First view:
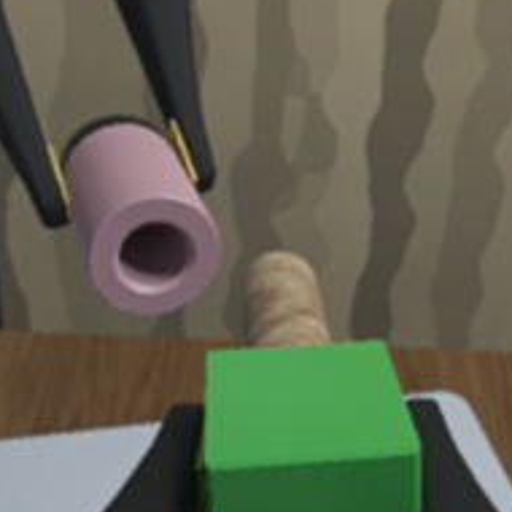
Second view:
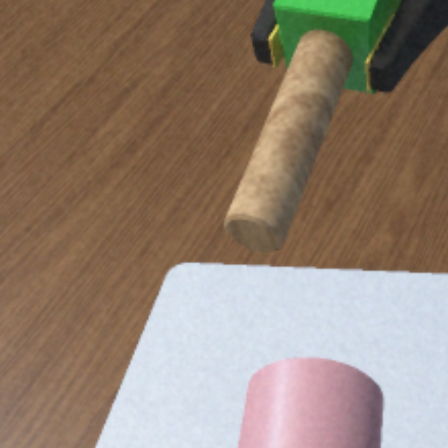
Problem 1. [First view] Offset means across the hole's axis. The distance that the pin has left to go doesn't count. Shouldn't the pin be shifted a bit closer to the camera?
No
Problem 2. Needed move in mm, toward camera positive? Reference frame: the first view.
-2.0 mm
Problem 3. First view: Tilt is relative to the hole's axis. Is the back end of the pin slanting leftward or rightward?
It slants leftward.
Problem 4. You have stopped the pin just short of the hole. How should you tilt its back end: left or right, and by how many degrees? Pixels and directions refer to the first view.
Right, 9°
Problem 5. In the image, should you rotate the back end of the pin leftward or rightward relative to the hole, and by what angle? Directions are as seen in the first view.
Rightward, 9°
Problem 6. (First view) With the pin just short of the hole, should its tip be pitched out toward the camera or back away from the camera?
Out toward the camera
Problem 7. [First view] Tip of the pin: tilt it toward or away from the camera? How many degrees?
Toward, 13°
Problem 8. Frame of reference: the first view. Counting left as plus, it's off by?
-15.9 mm
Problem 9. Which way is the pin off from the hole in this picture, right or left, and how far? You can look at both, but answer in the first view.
Right, 15.9 mm
